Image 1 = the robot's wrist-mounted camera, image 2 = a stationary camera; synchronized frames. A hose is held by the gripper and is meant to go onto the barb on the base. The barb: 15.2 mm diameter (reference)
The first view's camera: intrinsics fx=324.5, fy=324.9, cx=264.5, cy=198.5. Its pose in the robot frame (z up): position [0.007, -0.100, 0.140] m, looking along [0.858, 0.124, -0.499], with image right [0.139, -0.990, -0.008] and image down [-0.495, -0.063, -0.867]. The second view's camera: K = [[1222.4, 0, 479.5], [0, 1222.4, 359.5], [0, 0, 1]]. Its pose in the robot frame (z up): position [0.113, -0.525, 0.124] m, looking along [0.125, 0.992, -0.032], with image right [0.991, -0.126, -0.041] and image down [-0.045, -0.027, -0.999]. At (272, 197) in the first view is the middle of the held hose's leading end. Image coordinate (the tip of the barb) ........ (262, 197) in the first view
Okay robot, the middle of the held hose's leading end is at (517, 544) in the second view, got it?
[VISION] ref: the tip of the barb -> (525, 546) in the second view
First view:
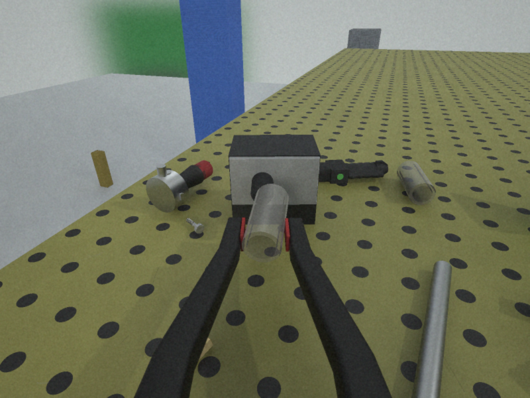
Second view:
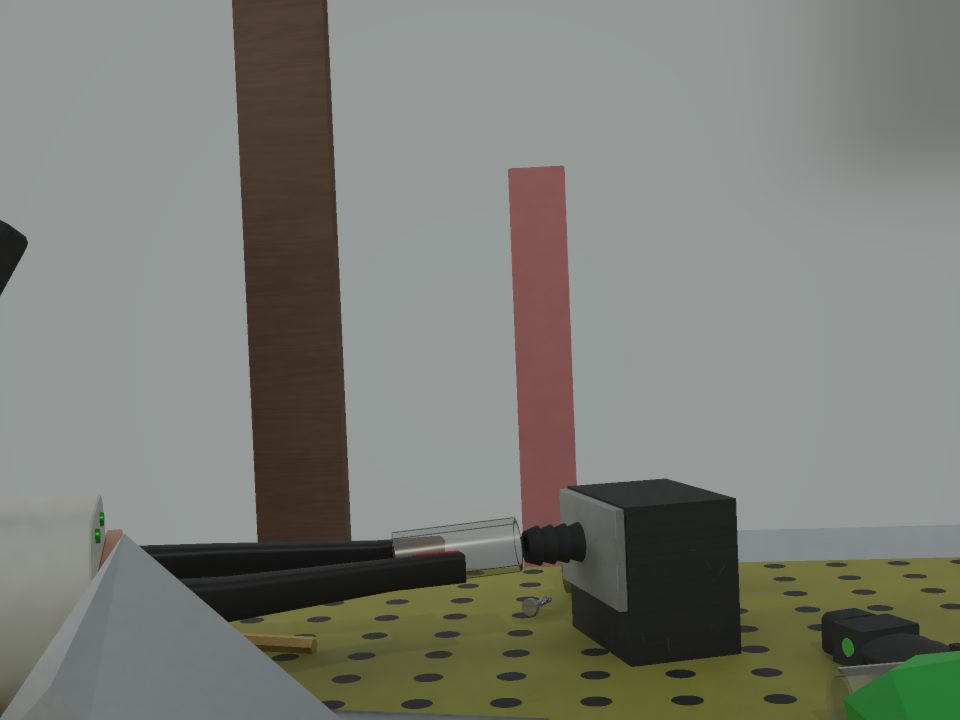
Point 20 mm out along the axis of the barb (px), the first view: (261, 214)
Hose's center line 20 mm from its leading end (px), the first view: (268, 216)
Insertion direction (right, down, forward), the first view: [0.01, -0.50, 0.87]
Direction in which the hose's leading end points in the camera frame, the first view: [0.14, -0.55, 0.83]
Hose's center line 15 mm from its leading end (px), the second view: (477, 549)
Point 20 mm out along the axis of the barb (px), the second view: (474, 551)
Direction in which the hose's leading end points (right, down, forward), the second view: [0.99, -0.11, 0.13]
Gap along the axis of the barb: 4.7 mm
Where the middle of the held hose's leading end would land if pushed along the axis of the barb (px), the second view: (530, 543)
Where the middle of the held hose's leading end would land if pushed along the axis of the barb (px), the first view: (272, 194)

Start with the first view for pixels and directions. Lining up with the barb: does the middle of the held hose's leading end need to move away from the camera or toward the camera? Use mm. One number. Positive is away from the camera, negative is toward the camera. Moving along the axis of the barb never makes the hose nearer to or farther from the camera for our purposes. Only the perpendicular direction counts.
2.5

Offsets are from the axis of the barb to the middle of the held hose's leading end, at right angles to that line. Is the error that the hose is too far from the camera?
No

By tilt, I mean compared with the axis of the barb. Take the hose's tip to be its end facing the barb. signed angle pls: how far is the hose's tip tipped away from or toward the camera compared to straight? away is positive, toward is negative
-4°

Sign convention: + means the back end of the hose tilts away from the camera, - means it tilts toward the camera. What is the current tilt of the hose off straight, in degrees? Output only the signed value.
+4

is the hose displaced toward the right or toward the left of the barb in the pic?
toward the right

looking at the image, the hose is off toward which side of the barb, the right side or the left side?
the right side

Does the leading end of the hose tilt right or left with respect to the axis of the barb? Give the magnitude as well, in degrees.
Right, 7°

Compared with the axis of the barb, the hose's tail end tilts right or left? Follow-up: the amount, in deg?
Left, 7°

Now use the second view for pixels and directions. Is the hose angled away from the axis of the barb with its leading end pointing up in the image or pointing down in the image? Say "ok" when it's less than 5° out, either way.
ok

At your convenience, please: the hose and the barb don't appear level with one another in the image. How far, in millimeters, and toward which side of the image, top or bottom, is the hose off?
Toward the top, 1.2 mm

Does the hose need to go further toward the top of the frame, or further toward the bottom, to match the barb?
Further toward the bottom
